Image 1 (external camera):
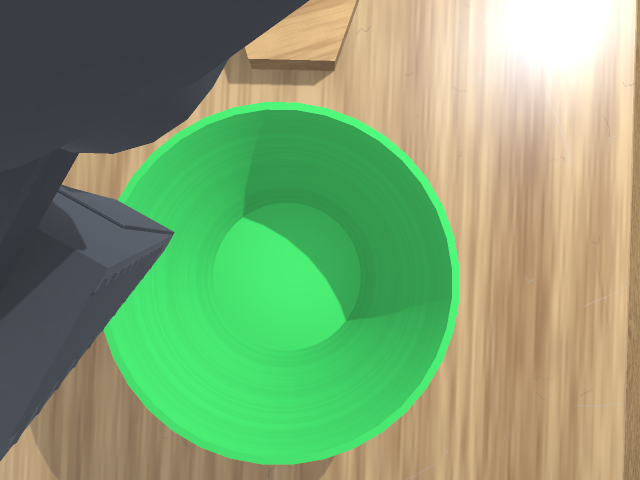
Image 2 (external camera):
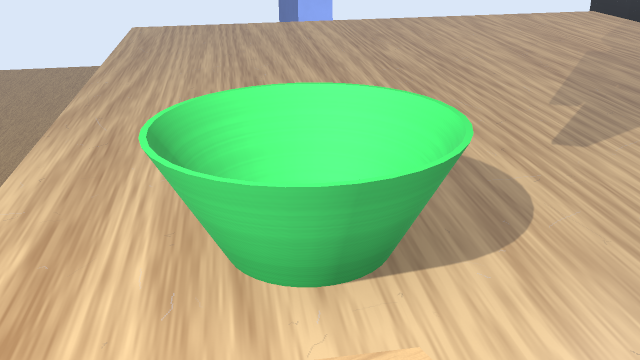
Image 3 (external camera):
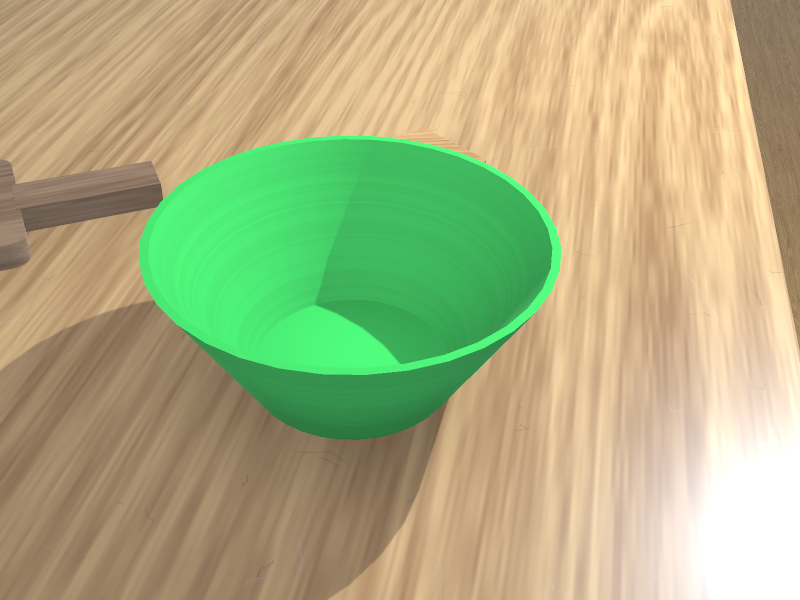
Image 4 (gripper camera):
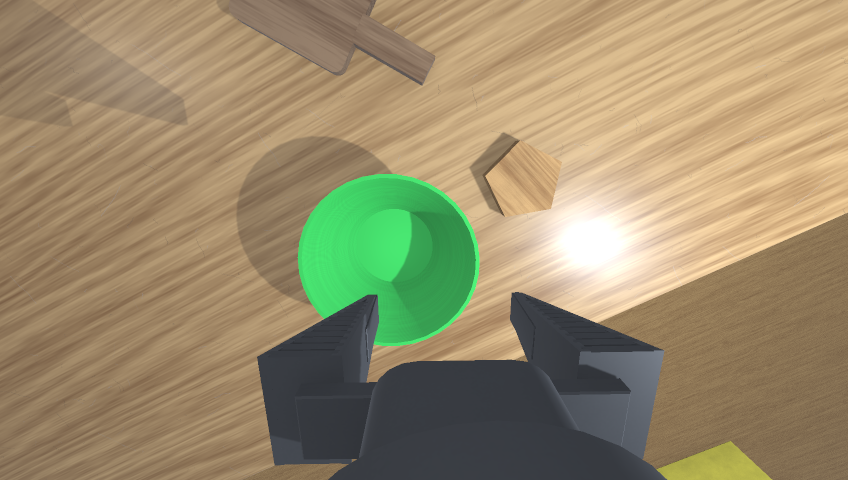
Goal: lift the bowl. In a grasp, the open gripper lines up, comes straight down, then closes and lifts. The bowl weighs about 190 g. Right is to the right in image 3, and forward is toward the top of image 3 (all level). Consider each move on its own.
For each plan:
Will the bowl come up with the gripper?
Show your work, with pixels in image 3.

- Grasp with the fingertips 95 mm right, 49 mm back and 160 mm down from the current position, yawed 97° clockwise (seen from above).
Open fingertips: (536, 253) and (662, 321)
Their height above the table: 46 mm
Way in: a finger hits the bowl at (543, 208).
Answer: No

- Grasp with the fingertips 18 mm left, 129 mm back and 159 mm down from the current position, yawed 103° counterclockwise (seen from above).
Open fingertips: (224, 390) and (385, 450)
Their height above the table: 47 mm
Way in: a finger hits the bowl at (213, 347).
Answer: No
